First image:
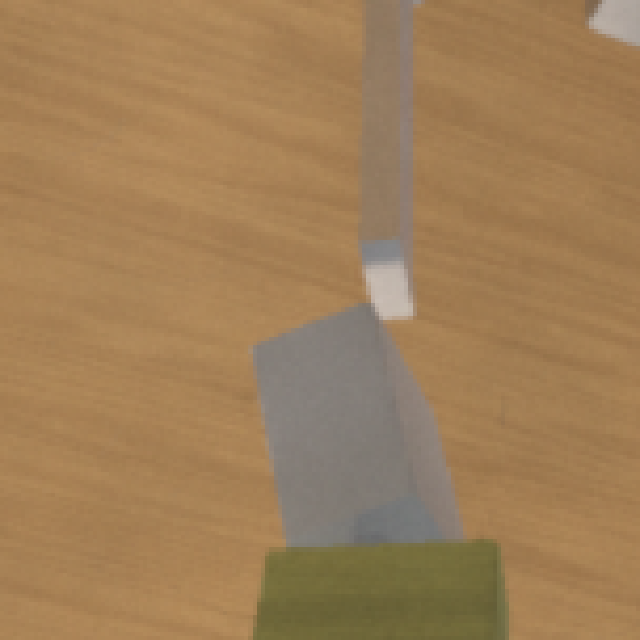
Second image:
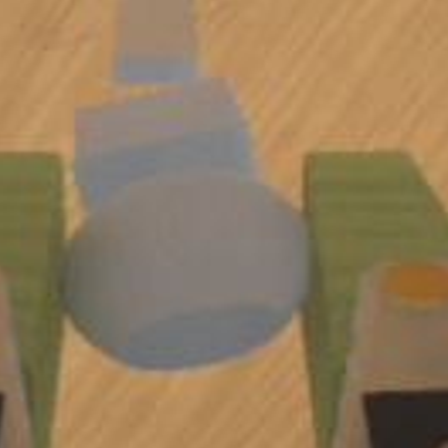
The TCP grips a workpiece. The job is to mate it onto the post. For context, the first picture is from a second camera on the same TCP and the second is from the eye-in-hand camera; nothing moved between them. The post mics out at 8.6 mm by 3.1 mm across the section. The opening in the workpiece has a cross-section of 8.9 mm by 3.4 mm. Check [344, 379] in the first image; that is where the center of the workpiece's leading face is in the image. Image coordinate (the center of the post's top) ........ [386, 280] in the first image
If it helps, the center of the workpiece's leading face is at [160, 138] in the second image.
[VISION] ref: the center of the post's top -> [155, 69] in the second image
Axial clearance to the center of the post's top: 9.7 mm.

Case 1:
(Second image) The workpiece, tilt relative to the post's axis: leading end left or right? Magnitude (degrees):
left, 2.8°

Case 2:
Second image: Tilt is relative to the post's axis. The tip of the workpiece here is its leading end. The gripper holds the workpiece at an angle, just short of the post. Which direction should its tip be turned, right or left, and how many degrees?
Right, 2.8 degrees

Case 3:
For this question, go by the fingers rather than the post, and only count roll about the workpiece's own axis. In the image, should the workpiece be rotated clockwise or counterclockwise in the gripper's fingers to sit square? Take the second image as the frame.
clockwise

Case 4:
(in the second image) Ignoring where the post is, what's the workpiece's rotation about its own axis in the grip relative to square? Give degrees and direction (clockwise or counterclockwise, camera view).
12.1° counterclockwise

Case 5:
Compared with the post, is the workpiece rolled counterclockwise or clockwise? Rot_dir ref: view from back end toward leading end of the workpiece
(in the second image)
counterclockwise

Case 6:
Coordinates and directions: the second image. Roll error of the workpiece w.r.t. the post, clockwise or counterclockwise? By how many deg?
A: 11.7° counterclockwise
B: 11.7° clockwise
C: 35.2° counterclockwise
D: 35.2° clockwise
A

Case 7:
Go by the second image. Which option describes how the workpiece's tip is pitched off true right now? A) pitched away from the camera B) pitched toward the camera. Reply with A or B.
A

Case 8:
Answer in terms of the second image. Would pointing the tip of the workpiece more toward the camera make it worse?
No

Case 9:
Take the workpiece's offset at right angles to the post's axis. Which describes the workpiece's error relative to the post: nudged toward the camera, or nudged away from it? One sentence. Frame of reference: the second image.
It's nudged away from the camera.

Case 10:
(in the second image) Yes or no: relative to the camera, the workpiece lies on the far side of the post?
Yes
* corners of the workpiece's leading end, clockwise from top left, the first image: [247, 344], [369, 296], [435, 413], [322, 455]
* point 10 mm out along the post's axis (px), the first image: [386, 375]
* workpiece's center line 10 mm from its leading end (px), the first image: [367, 484]
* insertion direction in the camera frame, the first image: [-0.05, -0.82, 0.56]
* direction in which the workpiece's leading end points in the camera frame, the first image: [-0.23, -0.82, 0.52]
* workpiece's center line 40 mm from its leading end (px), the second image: [190, 288]
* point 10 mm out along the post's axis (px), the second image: [155, 109]
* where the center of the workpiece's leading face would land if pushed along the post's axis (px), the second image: [159, 98]
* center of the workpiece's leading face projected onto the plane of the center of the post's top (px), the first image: [346, 288]
